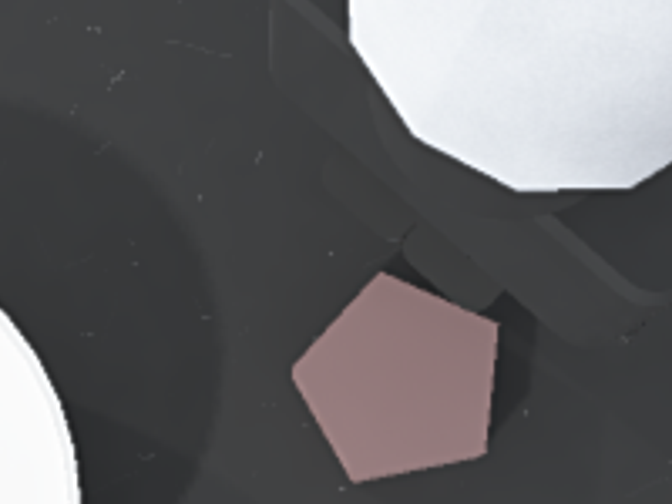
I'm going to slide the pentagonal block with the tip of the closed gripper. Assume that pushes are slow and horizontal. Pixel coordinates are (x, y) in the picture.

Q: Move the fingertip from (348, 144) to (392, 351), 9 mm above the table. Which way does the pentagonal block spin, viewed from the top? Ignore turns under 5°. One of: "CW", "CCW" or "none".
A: none
